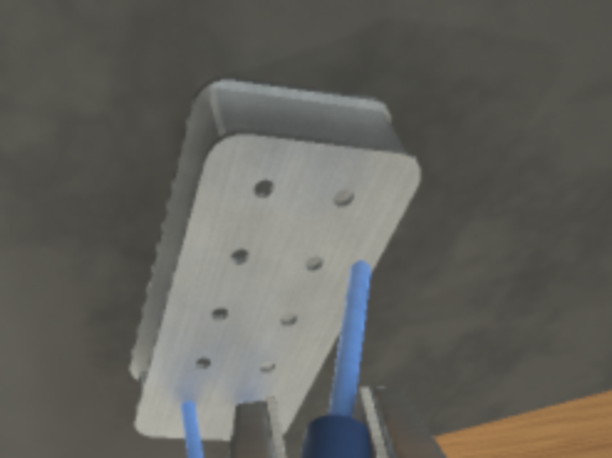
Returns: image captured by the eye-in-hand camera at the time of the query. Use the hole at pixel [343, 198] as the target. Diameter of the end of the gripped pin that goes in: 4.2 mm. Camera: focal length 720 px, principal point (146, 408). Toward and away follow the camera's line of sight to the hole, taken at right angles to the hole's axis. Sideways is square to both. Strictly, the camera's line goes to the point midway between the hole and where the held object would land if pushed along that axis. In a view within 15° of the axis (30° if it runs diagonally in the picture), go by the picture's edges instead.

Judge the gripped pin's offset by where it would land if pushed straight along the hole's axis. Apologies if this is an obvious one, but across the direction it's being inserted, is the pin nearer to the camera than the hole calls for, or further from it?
further

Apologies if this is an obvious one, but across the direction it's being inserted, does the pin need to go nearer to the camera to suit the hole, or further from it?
nearer

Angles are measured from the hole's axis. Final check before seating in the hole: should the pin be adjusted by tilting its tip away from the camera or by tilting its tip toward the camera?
It should be adjusted by tilting its tip 14° toward the camera.

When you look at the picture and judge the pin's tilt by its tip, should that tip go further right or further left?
The tip should go further left.
